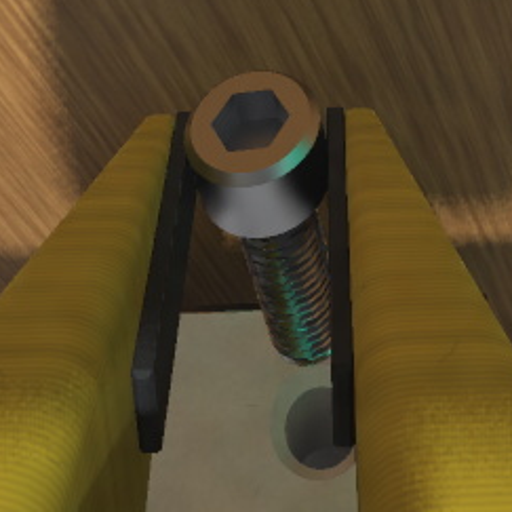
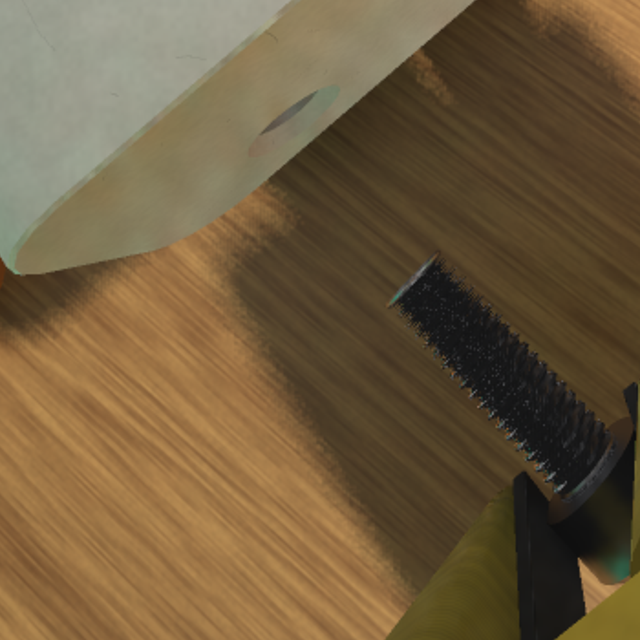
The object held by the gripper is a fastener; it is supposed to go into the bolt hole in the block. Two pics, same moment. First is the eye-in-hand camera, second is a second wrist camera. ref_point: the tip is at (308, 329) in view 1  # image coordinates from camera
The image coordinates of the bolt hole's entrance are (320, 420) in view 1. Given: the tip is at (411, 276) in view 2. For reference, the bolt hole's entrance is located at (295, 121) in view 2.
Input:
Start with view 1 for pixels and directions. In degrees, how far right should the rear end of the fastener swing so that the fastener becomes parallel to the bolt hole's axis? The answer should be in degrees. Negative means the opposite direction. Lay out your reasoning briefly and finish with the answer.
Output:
Tip at (308, 329)
30 mm back along its center line: (255, 138)
If it were straight, that would be at (283, 156)
The difference has a component of 26.0 px left
At about 11.25 px/mm, that's 26.0 / 11.25 = 2.3 mm
Its rear end leans asin(2.3 / 30) = 4° that way, so its tip points right
Final answer: 4
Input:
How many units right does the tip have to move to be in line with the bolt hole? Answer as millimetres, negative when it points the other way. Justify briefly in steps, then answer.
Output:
Tip at (308, 329), bolt hole at (320, 420)
Gap along the axis ≈ 20.3 mm
Pushed straight in, it lands at (320, 419)
Its miss has a component of 0.3 px right
Scale that way ≈ 8.77 px/mm
Offset = 0.3 / 8.77 = 0.0 mm
Final answer: 0.0
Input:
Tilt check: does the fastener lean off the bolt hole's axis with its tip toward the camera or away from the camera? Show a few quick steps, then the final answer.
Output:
If it were straight, the fastener would be seen about 26° from end-on
It's seen about 31° from end-on
Its rear end leans 31 - 26 = 5° away from the camera, so its tip points toward the camera
Final answer: toward
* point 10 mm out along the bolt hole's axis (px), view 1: (314, 378)
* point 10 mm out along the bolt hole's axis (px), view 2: (350, 195)
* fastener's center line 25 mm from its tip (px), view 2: (591, 470)
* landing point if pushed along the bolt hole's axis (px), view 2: (295, 121)
